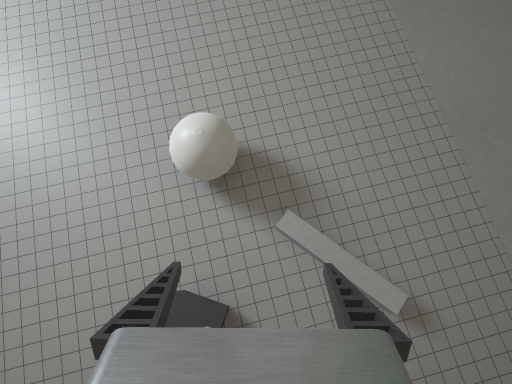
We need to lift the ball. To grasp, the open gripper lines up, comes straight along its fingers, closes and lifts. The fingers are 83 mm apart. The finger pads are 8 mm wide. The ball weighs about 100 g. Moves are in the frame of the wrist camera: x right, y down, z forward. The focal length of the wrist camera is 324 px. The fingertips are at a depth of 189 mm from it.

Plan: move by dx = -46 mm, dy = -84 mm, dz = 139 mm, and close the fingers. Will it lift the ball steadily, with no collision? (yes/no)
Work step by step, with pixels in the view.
Open fingertips: (167, 152) and (249, 153)
Their height above the table: 34 mm
Way in: clear.
The fingers overlap it by 30 mm from their tips.
Width at the pads: 67 mm
Once gripped, the pads press on it about 10° from head-on.
Weight: about 100 g
Center of mass: (204, 146)
The pads can hold that.
Answer: yes
